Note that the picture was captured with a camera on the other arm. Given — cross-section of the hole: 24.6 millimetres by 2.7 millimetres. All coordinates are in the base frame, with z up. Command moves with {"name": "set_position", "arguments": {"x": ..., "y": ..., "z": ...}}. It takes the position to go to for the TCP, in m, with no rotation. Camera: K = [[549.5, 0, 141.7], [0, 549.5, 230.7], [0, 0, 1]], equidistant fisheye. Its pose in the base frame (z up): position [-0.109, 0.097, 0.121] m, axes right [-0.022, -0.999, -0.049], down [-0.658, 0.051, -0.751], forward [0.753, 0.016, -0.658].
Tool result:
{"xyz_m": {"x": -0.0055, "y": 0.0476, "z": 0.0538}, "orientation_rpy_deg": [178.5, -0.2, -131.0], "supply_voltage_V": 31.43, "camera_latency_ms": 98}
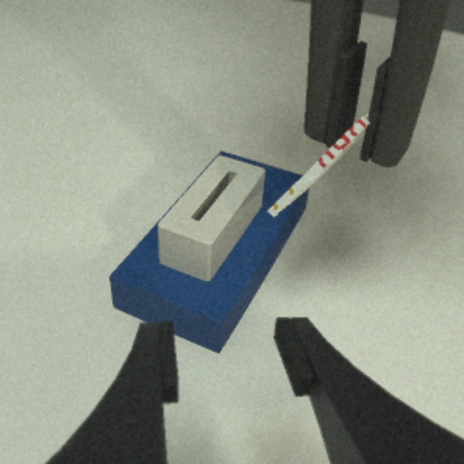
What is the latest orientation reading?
[178.5, -0.2, -131.0]

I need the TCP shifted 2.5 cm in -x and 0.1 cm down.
{"name": "set_position", "arguments": {"x": -0.0305, "y": 0.0476, "z": 0.0528}}
